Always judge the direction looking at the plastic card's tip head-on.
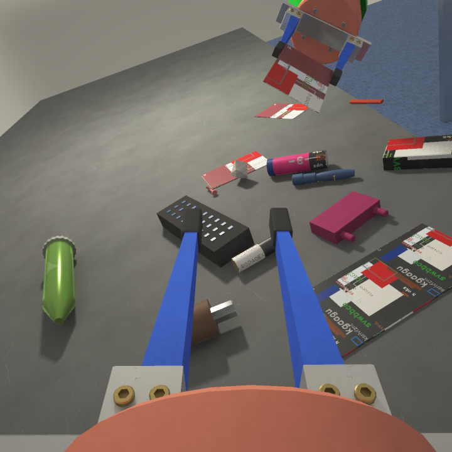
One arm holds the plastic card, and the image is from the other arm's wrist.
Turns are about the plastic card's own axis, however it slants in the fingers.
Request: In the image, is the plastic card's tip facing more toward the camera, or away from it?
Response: toward
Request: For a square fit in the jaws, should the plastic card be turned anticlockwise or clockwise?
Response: anticlockwise
